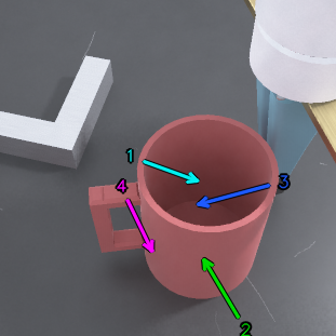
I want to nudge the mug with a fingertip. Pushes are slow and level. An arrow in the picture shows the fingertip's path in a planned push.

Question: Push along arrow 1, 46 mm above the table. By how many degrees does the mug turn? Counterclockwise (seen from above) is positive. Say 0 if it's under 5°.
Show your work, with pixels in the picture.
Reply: The push goes from (144, 161) to (197, 180).
In the picture, it goes mostly right.
The center of mass is at (192, 218). Projected to the push's height, it's at (193, 214).
The push's line passes above the center of mass.
Pushing right, above the center of mass, turns it clockwise.
Answer: -34
